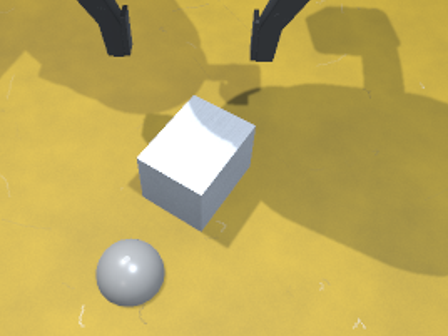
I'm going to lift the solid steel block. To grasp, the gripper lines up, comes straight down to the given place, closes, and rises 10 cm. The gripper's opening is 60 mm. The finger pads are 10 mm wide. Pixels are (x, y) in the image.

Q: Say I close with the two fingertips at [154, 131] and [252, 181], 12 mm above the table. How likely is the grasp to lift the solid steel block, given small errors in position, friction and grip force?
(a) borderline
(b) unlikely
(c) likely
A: c
